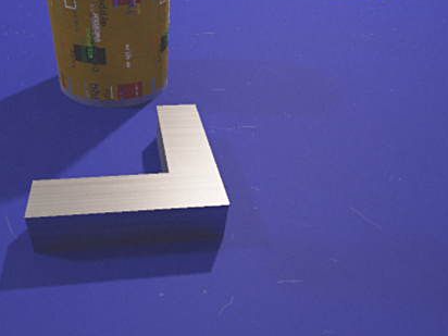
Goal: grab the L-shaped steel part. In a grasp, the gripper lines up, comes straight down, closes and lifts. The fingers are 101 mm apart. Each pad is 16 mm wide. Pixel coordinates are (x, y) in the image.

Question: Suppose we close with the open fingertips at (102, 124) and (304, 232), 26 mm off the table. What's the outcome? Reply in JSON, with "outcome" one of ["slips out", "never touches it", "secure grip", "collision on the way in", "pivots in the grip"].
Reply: {"outcome": "never touches it"}
